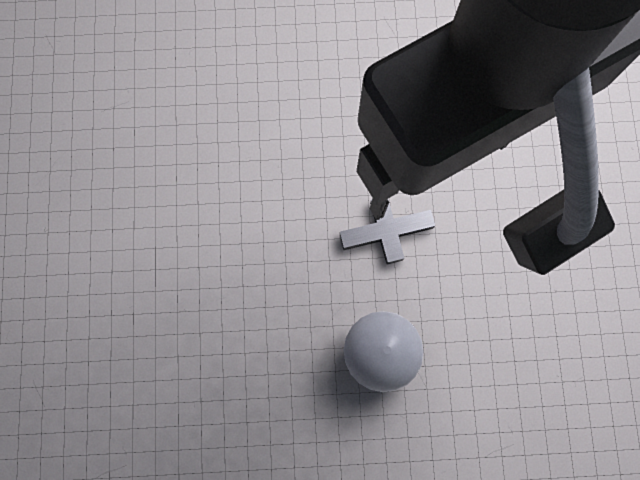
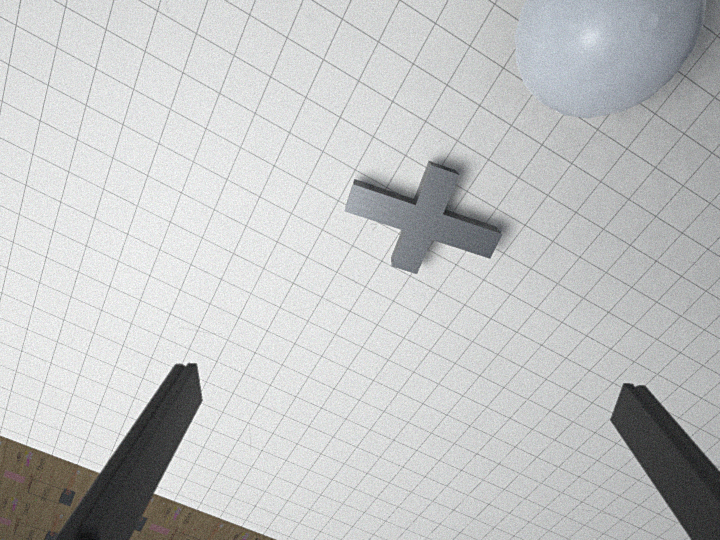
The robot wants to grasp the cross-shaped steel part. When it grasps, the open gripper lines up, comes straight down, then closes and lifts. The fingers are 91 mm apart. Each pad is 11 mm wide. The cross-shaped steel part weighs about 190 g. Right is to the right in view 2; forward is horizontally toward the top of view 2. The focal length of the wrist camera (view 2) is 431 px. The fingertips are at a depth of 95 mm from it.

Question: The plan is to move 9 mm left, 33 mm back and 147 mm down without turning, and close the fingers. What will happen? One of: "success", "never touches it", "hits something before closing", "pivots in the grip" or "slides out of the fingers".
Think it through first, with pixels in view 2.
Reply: Open fingertips: [290, 258] and [452, 265]
Their height above the table: 6 mm
Way in: clear.
The fingers overlap it by 6 mm from their tips.
They meet a corner or a slope.
That's too steep for friction to hold.
Answer: slides out of the fingers

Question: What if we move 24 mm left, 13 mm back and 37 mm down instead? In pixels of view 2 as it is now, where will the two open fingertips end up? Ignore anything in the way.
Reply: [174, 336] and [466, 350]

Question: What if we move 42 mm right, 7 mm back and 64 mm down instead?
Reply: [384, 284] and [639, 295]
